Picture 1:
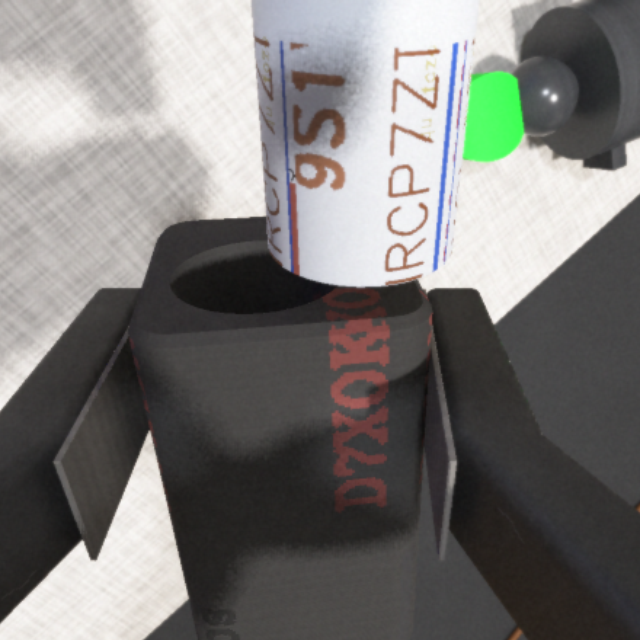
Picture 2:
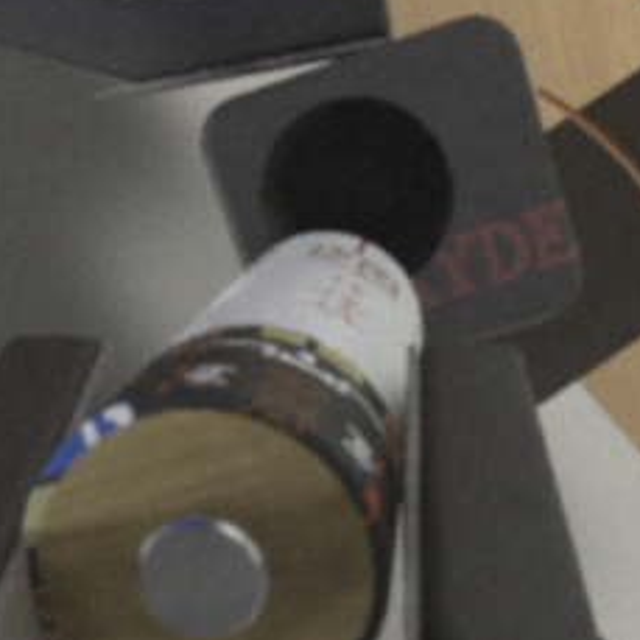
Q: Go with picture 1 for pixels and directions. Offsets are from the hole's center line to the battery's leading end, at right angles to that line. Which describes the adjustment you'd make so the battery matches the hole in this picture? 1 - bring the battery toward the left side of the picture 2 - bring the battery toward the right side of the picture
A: 1

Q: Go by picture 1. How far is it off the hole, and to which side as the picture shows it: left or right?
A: 12.5 mm to the right

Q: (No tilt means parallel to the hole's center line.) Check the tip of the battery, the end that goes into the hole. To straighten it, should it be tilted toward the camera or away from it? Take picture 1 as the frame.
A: Toward the camera

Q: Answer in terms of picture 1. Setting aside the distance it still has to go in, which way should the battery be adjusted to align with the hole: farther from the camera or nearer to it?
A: Farther

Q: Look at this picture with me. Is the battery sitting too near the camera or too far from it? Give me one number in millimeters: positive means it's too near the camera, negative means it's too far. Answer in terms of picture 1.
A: +6.7 mm
